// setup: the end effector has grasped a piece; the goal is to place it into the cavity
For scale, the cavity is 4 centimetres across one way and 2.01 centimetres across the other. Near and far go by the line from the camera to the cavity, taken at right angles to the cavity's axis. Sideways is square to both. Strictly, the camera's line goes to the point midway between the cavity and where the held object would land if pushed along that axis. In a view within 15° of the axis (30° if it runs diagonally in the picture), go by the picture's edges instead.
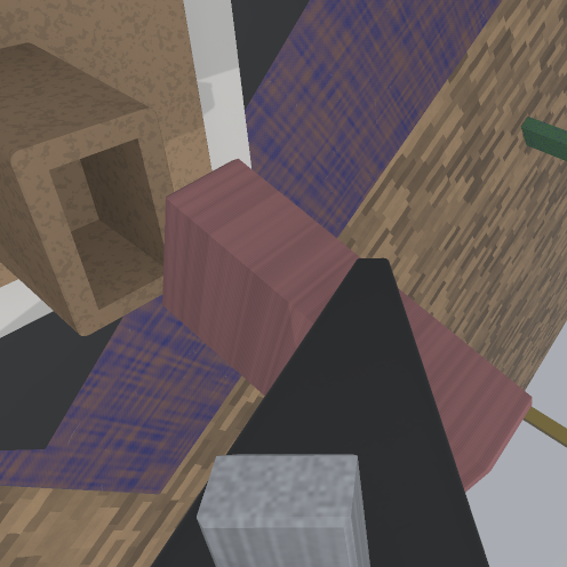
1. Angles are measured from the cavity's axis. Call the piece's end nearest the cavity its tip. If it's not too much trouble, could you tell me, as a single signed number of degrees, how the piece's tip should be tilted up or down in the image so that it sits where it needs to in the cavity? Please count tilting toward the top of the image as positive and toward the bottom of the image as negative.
-5.5°
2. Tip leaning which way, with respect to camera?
Toward the camera.
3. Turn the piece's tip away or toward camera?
away
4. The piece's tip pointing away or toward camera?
toward
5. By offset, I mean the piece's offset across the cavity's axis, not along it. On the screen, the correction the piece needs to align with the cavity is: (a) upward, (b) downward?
(b) downward
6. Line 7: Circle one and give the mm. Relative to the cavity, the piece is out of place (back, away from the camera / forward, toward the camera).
Back, away from the camera, 1.9 mm
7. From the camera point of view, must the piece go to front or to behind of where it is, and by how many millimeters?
To front, 1.9 mm
